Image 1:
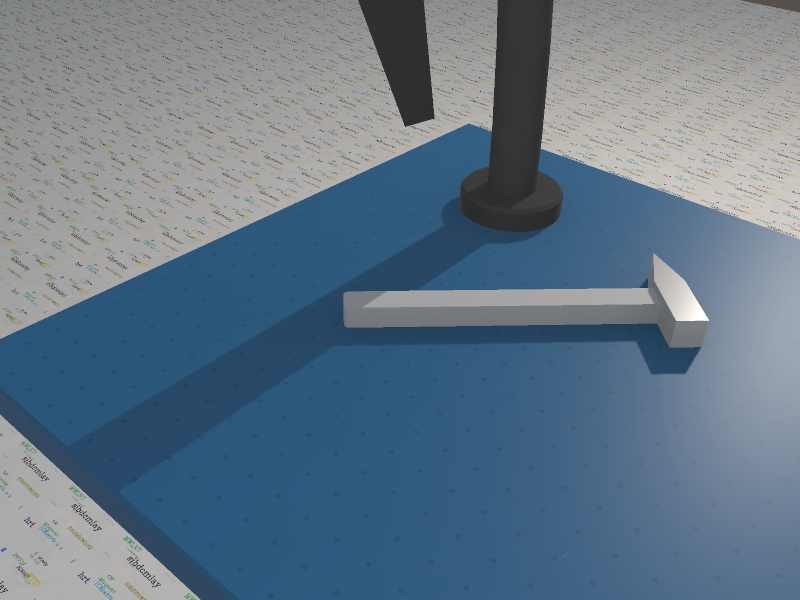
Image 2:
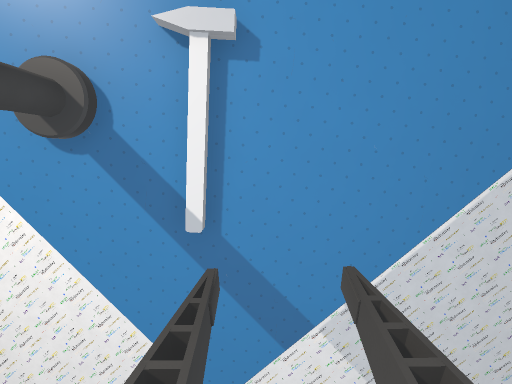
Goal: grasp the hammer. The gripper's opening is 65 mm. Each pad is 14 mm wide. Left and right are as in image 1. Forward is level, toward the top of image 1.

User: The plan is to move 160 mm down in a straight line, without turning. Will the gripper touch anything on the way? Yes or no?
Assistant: No
